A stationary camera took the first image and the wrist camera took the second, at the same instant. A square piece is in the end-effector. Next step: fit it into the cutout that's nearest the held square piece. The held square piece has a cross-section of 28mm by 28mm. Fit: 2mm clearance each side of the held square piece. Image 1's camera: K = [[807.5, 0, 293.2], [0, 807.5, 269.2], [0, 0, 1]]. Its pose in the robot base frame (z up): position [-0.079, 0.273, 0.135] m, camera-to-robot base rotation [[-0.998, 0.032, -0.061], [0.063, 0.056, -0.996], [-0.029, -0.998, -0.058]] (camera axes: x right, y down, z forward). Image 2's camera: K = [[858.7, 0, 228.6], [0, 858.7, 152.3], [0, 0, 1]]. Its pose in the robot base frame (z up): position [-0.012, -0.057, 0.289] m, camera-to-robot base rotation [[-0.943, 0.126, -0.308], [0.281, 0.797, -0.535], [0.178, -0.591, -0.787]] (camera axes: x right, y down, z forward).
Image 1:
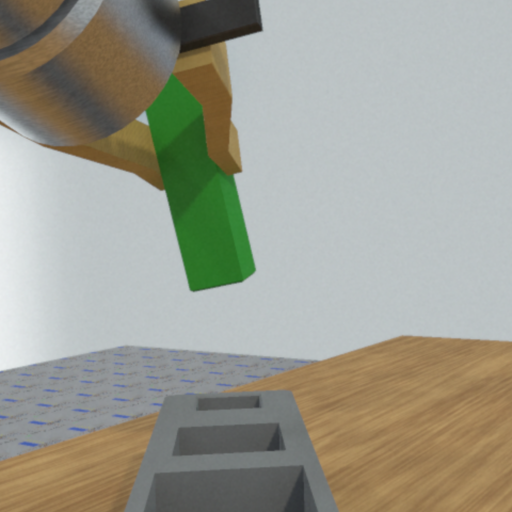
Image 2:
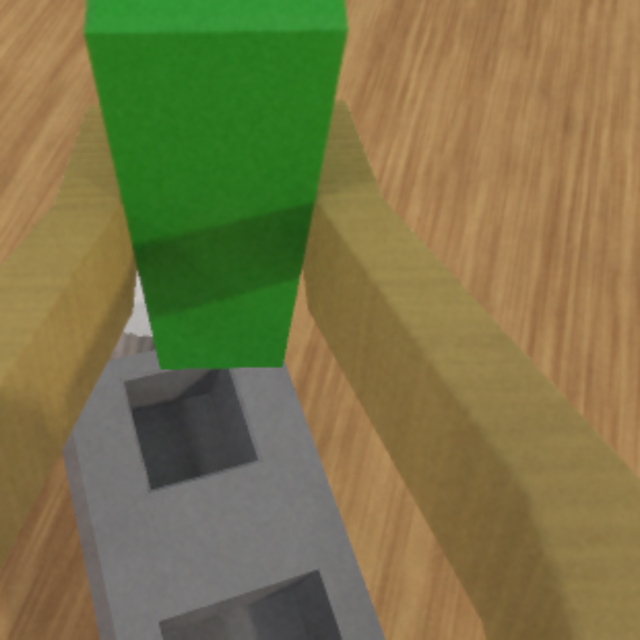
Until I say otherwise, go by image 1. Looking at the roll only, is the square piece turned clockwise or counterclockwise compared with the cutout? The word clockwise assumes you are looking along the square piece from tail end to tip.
clockwise

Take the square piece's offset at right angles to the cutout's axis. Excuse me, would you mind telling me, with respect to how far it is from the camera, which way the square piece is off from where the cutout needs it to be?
Too far from the camera

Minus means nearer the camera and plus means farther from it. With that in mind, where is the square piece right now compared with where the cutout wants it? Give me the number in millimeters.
+4.9 mm

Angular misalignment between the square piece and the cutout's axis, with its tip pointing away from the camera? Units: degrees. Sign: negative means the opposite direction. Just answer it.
3

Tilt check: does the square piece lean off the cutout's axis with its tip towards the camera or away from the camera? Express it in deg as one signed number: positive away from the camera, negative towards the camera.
3

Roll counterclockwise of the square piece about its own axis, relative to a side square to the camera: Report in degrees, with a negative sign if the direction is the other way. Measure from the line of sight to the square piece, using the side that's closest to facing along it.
-17

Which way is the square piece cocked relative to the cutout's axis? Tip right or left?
right
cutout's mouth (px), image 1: (228, 401)
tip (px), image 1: (224, 282)
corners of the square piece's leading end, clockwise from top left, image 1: (193, 292), (208, 282), (254, 273), (242, 282)
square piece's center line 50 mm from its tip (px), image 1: (201, 185)
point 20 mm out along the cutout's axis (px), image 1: (227, 362)
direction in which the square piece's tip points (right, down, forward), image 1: [0.22, 0.97, 0.13]
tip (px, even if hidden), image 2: (220, 311)
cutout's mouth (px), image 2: (190, 419)
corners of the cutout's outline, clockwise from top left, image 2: (123, 380), (225, 356), (259, 459), (151, 489)
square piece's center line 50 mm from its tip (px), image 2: (219, 218)
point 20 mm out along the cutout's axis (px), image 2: (201, 393)
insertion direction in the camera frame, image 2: [-0.18, 0.59, 0.79]
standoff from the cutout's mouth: 60.0 mm
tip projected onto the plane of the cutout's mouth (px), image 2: (185, 402)
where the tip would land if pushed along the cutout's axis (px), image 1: (228, 399)

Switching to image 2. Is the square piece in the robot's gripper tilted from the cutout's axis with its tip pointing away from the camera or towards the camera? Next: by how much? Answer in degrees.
away, 10°

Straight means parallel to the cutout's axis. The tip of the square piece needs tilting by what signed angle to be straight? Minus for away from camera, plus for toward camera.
+10°
